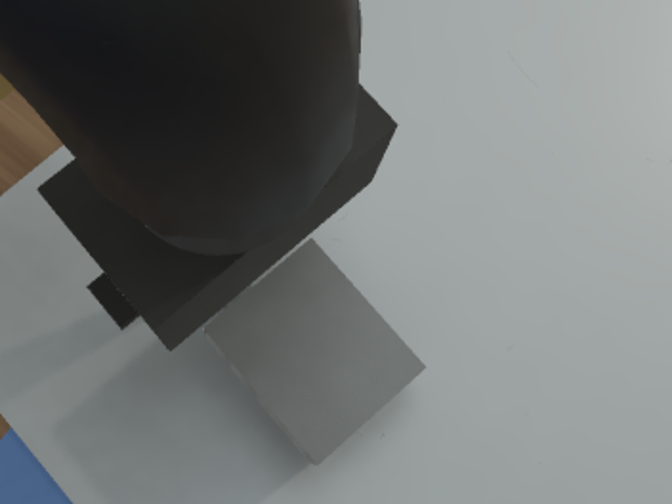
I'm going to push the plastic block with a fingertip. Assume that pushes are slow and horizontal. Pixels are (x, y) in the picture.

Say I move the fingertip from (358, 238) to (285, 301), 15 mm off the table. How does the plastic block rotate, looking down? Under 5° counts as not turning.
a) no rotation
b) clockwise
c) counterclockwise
c
